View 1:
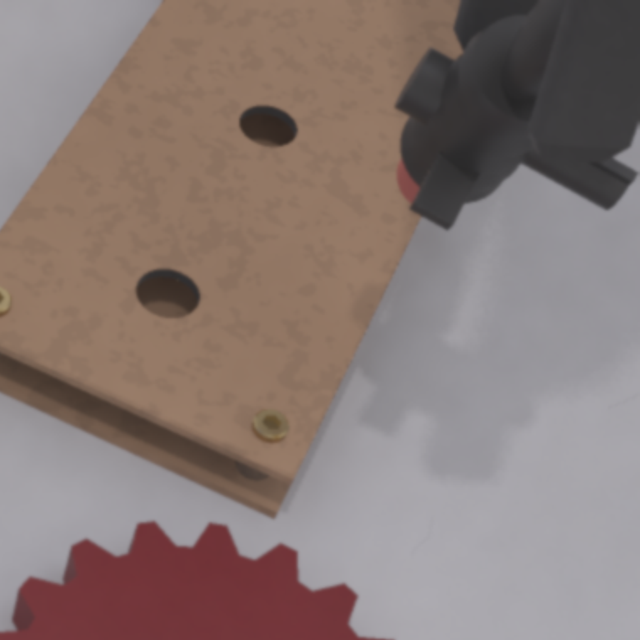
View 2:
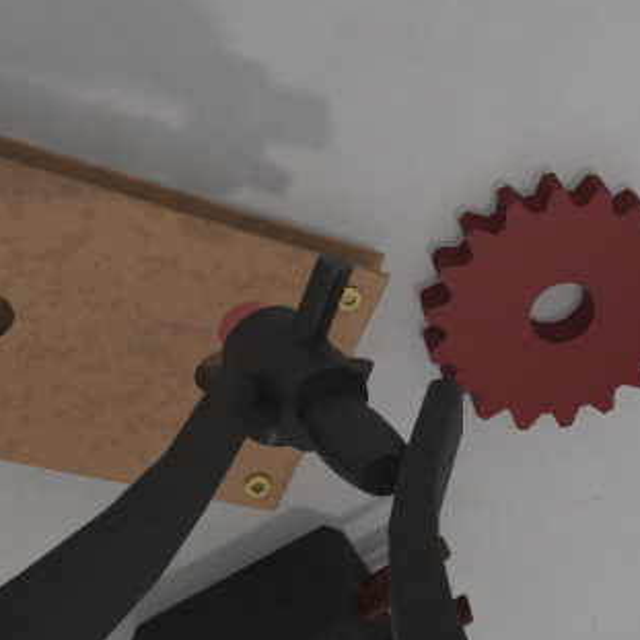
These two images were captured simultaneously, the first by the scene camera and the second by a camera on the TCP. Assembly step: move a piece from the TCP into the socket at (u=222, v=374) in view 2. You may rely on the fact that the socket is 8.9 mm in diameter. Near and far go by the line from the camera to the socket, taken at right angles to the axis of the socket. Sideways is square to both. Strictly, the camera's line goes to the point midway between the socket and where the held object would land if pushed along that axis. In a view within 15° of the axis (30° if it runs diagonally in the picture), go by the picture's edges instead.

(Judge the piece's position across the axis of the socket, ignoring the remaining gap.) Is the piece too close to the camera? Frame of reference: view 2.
Yes.
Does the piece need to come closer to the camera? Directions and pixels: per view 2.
No.
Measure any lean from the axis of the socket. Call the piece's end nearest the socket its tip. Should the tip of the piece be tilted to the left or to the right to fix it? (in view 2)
The tip should be tilted to the right.
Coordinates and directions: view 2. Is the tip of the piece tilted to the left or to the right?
The tip is tilted to the left.
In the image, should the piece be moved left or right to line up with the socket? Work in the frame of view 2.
Left
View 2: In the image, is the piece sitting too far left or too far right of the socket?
Right
